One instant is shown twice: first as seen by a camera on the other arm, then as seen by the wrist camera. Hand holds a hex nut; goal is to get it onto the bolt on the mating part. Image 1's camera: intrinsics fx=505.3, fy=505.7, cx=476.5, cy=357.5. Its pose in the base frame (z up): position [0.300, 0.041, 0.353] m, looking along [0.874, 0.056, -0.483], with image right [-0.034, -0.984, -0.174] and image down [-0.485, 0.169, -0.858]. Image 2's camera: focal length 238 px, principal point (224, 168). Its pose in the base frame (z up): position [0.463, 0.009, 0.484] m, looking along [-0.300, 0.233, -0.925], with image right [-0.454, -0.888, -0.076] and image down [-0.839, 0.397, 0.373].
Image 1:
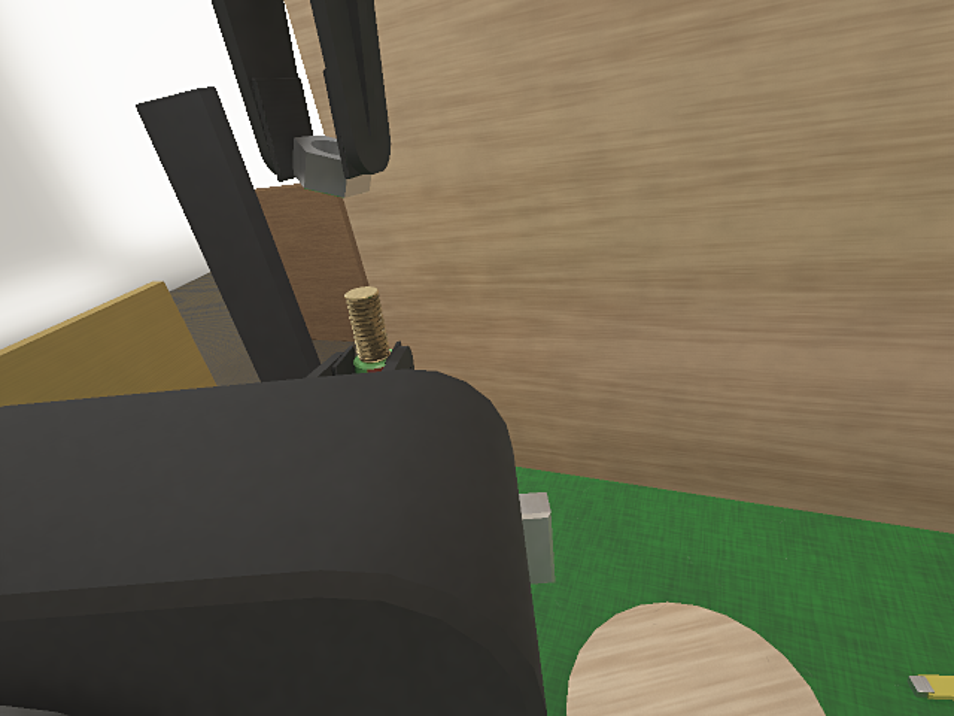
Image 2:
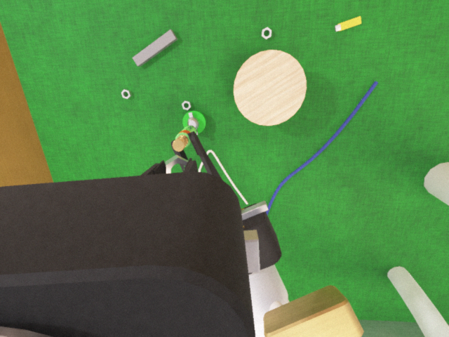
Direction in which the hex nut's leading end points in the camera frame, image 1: [-0.25, 0.79, 0.56]

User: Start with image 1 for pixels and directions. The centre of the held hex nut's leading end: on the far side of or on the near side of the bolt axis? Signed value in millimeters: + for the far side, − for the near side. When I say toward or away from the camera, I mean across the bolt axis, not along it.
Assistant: -9.1

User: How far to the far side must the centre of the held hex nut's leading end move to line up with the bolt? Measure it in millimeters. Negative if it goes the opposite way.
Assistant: 9.1
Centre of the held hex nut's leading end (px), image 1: (331, 183)
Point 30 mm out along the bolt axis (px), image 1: (339, 184)
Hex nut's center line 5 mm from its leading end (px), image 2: (177, 169)
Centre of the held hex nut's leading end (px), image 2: (176, 167)
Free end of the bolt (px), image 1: (361, 292)
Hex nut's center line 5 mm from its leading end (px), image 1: (333, 162)
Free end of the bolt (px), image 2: (178, 145)
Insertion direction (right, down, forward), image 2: [0.01, -0.32, 0.95]
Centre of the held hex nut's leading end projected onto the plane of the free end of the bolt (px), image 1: (357, 303)

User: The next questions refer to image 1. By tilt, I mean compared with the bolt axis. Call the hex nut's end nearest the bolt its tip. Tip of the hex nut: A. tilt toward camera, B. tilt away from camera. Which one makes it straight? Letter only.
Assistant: A

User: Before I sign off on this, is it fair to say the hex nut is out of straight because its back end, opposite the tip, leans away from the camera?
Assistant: No
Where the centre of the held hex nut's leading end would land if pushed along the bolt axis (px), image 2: (184, 155)
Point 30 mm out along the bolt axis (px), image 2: (169, 155)
